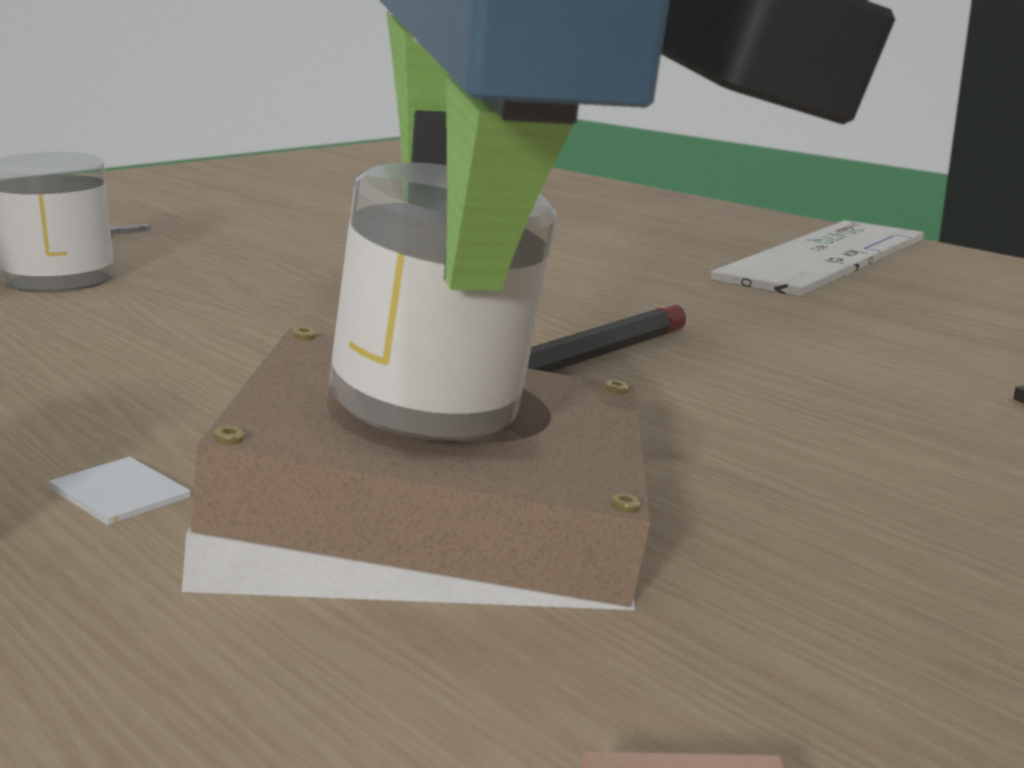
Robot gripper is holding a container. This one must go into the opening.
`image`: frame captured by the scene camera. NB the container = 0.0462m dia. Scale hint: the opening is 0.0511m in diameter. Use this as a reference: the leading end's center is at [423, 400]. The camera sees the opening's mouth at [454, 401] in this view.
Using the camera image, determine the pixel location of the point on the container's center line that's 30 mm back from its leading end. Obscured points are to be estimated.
[442, 284]

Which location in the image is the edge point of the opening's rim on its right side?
[550, 416]

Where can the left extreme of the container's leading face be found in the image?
[337, 386]

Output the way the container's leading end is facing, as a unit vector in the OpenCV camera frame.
[-0.17, 0.90, 0.39]

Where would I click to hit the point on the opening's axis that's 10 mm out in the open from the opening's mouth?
[459, 365]

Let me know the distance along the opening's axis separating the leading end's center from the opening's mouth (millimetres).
6 mm

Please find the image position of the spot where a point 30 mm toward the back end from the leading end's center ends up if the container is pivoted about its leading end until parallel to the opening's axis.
[440, 282]

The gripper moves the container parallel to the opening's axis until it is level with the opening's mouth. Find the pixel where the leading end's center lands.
[420, 422]

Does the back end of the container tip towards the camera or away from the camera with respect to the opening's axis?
Towards

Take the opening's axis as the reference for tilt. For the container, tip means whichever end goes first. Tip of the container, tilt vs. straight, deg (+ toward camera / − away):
-3°

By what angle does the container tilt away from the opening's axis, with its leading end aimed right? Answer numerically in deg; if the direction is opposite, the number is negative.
-1

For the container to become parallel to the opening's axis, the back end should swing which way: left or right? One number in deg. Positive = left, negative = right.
1

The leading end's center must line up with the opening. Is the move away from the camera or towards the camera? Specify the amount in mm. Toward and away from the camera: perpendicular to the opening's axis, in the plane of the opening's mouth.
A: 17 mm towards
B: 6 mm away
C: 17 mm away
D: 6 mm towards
C

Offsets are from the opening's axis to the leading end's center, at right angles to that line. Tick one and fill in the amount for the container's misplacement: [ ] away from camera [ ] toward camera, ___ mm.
Toward camera, 17 mm

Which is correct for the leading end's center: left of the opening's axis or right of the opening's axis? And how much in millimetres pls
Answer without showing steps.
Left, 8 mm

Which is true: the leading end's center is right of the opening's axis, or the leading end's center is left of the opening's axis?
Left

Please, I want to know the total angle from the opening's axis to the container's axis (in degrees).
3°

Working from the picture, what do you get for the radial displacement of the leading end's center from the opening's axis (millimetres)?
19 mm
